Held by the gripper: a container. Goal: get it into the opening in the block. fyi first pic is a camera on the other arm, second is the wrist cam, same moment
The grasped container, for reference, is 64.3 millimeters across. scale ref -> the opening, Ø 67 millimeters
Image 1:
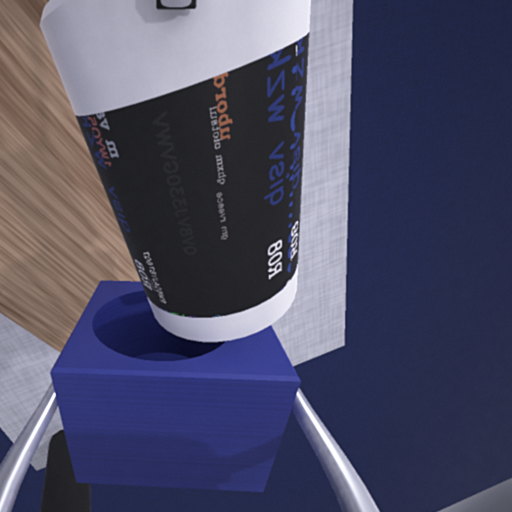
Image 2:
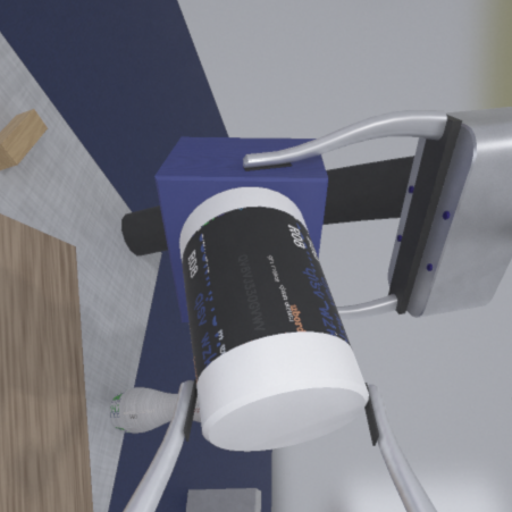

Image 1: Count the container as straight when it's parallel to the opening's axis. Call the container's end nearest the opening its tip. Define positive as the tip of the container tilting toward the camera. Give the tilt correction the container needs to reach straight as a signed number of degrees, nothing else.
14
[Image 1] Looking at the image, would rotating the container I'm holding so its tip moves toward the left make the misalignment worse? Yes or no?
No
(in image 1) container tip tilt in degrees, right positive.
15
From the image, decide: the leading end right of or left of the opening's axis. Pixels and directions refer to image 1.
right
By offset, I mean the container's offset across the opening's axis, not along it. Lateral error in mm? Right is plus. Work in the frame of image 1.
26.2 mm
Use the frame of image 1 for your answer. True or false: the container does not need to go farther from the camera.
True
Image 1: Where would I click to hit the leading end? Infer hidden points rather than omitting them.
[219, 292]
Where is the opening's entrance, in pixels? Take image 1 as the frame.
[162, 318]
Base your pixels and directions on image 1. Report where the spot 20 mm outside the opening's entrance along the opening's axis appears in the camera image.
[162, 279]
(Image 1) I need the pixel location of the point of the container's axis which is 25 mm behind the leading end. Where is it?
[211, 244]
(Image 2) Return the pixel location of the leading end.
[243, 240]
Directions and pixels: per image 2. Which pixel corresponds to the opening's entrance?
[248, 271]
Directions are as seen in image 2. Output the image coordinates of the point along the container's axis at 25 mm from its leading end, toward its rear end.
[251, 277]
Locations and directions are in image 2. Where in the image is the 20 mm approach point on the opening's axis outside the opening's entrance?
[246, 290]
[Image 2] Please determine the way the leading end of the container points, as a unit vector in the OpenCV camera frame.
[-0.19, -0.85, 0.49]
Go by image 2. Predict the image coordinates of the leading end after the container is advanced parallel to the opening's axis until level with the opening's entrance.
[244, 228]
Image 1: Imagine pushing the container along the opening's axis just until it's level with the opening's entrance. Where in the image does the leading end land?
[216, 318]
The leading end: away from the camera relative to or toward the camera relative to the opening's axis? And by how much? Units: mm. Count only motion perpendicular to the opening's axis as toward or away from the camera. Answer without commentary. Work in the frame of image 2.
25.9 mm toward
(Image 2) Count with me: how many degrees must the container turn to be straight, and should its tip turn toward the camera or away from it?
14 degrees, away from the camera.
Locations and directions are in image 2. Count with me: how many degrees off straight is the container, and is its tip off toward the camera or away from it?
14 degrees, toward the camera.
